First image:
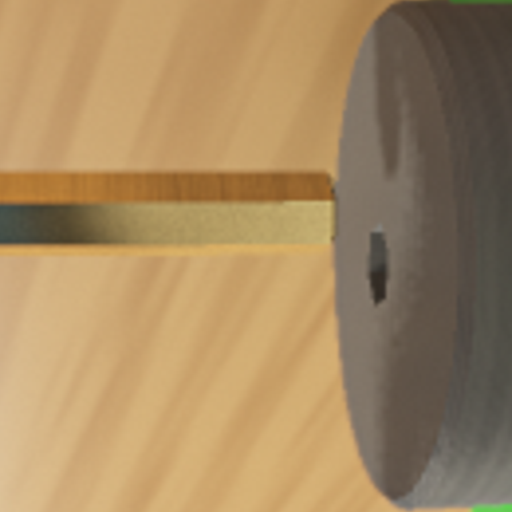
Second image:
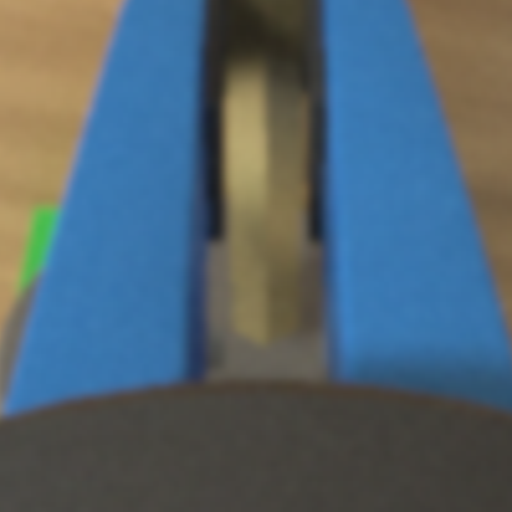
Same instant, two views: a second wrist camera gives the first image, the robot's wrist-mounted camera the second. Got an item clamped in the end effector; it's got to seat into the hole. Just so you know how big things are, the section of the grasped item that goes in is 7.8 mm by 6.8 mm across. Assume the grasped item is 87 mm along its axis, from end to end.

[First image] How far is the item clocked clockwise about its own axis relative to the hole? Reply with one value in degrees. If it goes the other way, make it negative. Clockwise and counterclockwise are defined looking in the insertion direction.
-3
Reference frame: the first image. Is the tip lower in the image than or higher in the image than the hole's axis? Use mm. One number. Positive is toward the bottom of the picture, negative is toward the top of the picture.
-5
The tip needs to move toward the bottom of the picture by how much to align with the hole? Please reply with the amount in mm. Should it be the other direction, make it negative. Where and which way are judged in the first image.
+5
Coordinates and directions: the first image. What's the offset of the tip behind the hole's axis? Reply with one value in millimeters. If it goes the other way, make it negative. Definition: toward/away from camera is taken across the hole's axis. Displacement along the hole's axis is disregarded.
-6
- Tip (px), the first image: (329, 212)
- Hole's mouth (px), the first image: (378, 264)
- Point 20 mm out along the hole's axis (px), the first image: (173, 268)
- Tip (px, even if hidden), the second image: (265, 318)
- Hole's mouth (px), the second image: (191, 347)
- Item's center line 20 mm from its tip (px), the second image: (265, 190)
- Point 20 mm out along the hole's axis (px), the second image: (184, 226)
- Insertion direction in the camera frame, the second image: [0.03, 0.73, 0.68]
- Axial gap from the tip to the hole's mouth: 6 mm
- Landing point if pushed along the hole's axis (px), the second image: (265, 353)
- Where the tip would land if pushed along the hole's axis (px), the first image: (394, 211)
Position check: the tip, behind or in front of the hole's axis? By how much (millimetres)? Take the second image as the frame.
1 mm in front
